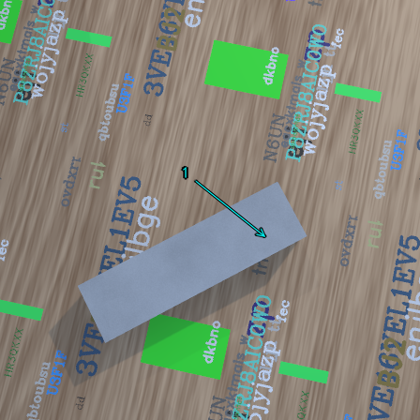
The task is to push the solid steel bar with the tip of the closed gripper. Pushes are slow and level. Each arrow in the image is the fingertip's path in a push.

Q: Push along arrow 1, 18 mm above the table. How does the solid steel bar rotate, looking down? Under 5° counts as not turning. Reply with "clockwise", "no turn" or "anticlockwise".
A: clockwise

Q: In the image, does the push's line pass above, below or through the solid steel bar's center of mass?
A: Above it

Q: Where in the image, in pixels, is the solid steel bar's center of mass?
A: (195, 260)

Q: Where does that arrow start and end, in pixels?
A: From (195, 181) to (264, 236)
